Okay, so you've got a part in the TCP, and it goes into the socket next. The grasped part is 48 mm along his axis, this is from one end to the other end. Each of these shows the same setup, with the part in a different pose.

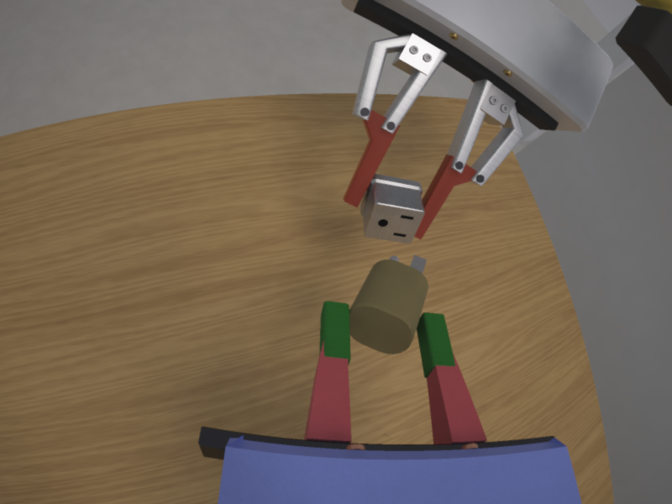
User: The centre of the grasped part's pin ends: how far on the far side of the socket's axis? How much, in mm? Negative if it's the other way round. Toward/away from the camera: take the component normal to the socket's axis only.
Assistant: 3.6
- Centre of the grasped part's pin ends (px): (405, 264)
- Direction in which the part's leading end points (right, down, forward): [0.36, -0.51, 0.78]

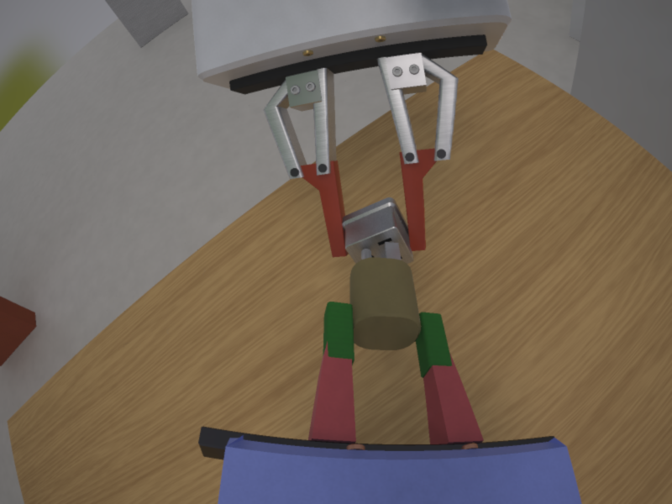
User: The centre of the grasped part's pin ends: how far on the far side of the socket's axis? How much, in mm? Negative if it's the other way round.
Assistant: -2.4
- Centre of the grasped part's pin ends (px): (378, 252)
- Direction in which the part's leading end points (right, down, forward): [0.02, -0.64, 0.76]

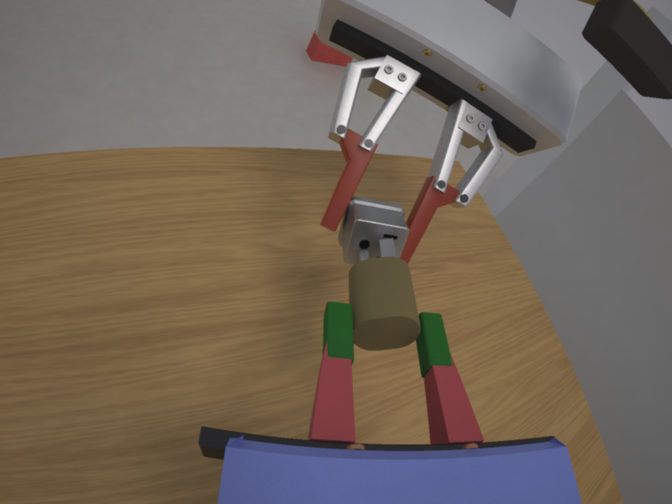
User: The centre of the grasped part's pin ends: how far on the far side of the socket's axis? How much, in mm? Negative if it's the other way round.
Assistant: 2.0
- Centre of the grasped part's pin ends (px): (376, 251)
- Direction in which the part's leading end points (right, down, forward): [0.00, -0.66, 0.75]

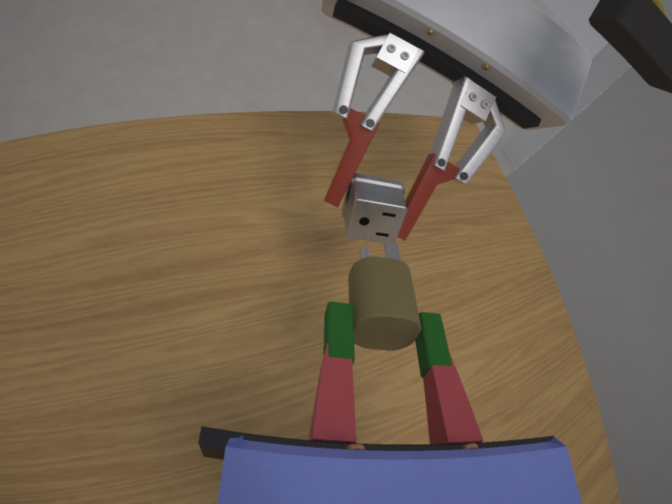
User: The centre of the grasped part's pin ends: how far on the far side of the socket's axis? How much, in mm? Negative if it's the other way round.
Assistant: 3.7
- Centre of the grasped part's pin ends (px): (376, 251)
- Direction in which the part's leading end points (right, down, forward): [0.00, -0.66, 0.75]

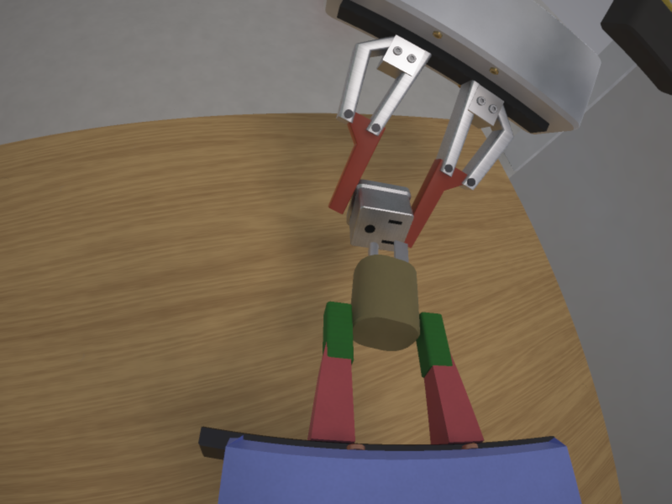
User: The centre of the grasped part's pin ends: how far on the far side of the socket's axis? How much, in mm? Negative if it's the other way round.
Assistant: 2.1
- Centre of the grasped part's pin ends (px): (385, 248)
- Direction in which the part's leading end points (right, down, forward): [0.10, -0.69, 0.71]

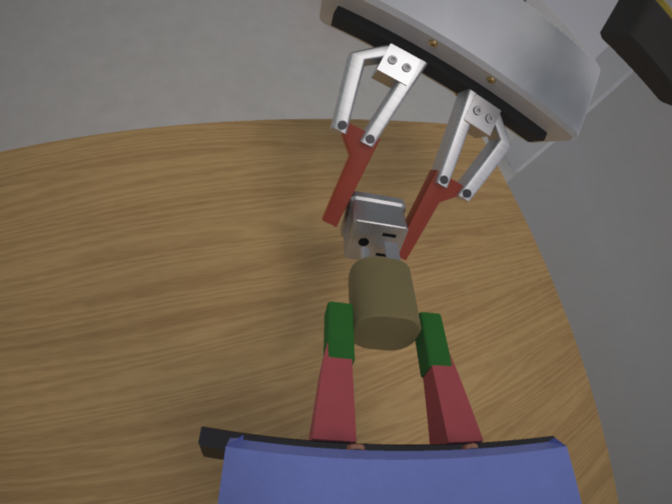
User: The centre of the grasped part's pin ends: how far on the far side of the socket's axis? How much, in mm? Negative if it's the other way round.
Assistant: 0.0
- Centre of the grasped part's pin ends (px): (376, 251)
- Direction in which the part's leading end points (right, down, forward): [0.00, -0.66, 0.75]

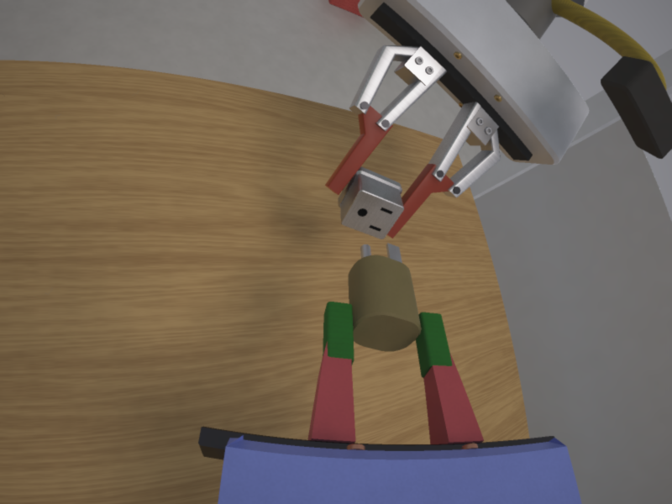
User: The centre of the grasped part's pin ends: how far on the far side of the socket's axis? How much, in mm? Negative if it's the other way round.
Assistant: -0.1
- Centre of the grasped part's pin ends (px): (376, 251)
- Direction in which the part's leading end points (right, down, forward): [0.00, -0.66, 0.75]

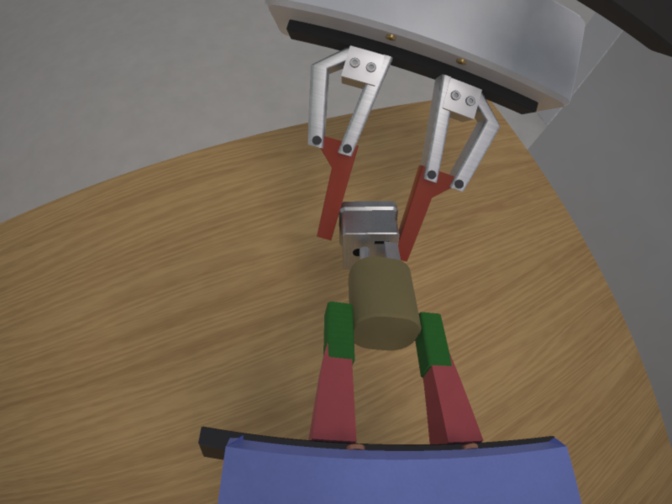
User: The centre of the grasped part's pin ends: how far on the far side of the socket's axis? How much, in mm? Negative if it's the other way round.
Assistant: -2.9
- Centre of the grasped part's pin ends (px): (376, 251)
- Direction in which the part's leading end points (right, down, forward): [0.00, -0.66, 0.75]
